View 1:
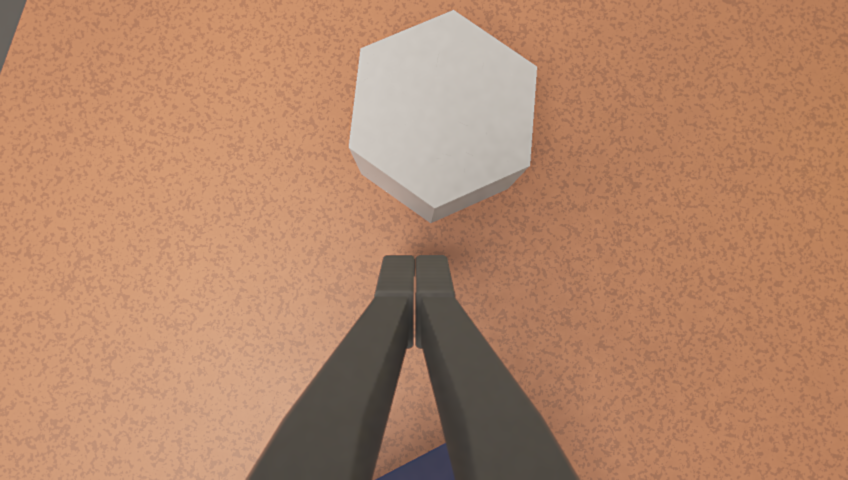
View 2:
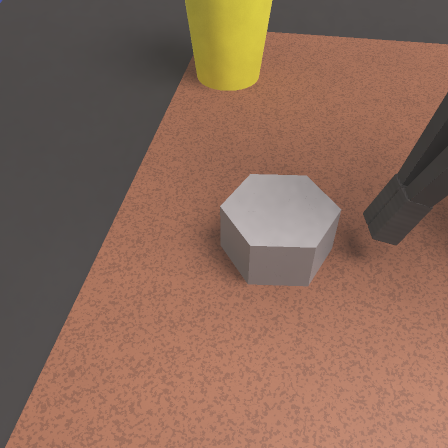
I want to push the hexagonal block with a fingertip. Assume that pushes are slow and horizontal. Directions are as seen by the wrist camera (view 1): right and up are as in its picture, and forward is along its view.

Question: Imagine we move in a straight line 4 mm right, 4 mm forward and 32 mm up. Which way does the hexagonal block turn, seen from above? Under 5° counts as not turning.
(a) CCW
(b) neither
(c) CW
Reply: b
